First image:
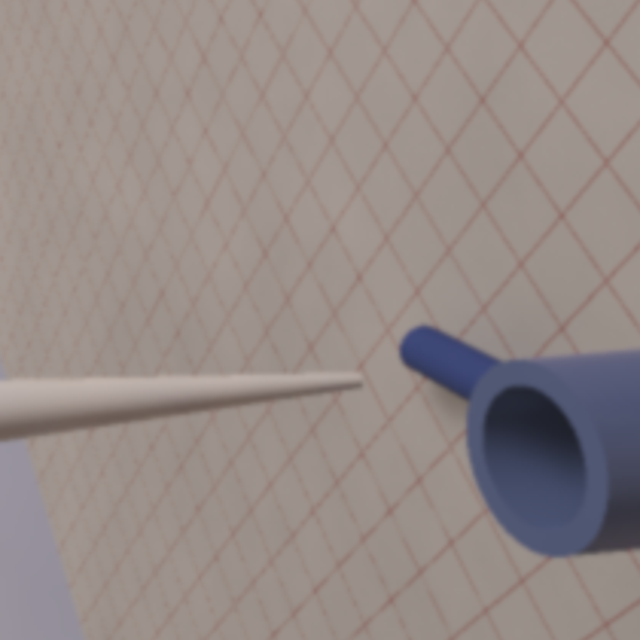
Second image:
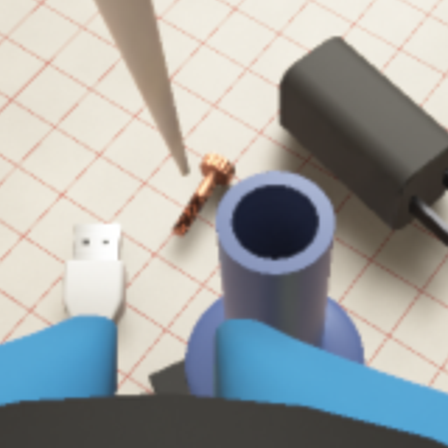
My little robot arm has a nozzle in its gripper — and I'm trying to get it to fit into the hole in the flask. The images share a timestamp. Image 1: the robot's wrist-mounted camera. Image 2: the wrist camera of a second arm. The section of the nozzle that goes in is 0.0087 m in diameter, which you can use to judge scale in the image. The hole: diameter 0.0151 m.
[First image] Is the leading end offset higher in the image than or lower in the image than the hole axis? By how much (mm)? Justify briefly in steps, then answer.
Leading end at (359,380), hole at (531,457)
Gap along the axis ≈ 10.3 mm
Pushed straight in, it lands at (442,373)
Its miss has a component of 91.8 px toward the top of the picture
Scale that way ≈ 9.36 px/mm
Offset = 91.8 / 9.36 = 9.8 mm
So: Higher, 9.8 mm
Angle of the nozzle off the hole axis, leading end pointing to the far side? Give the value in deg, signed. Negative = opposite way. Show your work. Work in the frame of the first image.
If it were straight, the nozzle would be seen about 59° from end-on
It's seen about 66° from end-on
Its rear end leans 66 - 59 = 7° to the far side, so its leading end points to the near side
So: -7
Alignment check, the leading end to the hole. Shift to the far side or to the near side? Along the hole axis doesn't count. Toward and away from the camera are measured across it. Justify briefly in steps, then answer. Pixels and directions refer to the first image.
The first image: leading end at (359,380), hole at (531,457)
The second image: leading end at (184,171), hole at (275,221)
Let g be the gap along the axis, d the offset away from the first image's camera, and s the offset downward in the first image
s ≈ -9.8 mm
In the first image it looks 15.0 mm out along the axis: 0.8 g + 0.59 d + 0.02 s = 15.0
In the second image it looks -14.9 mm across the axis (right is positive): -0.89 d + 0.46 s = -14.9
Solving: g = 10.4 mm, d = 11.7 mm
So: Near side
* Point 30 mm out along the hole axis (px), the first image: (261,482)
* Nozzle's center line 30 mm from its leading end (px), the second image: (145,60)
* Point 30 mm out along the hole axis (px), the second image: (275,115)
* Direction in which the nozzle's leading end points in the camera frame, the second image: [0.08, 0.36, 0.93]
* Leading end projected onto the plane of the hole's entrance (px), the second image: (189,204)
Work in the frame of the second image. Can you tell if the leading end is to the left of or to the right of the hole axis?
Left
